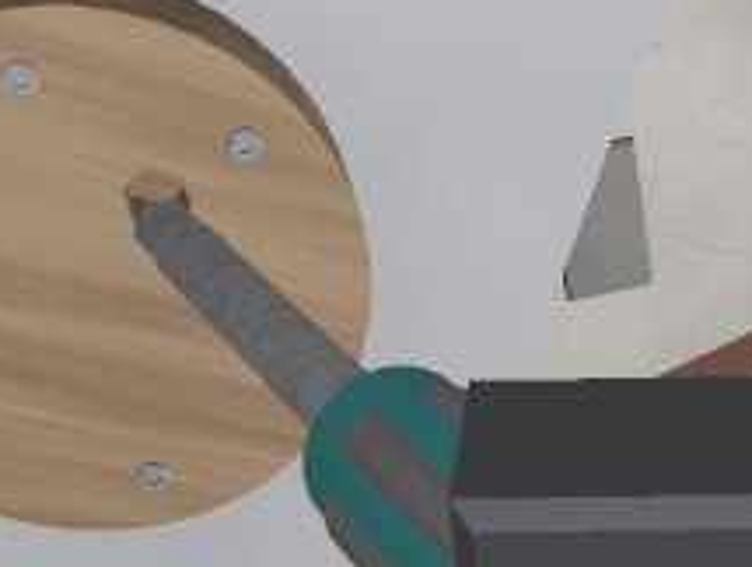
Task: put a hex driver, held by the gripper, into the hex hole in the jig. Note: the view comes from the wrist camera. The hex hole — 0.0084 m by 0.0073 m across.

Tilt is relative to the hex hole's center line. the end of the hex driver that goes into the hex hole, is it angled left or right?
left

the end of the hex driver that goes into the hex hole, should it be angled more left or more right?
right

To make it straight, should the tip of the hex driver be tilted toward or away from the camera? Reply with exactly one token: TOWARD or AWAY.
TOWARD

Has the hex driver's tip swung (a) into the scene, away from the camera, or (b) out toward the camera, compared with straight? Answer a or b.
a

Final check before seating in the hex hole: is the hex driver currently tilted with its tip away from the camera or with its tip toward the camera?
It is tilted with its tip 5° away from the camera.

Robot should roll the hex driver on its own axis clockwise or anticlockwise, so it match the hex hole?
clockwise
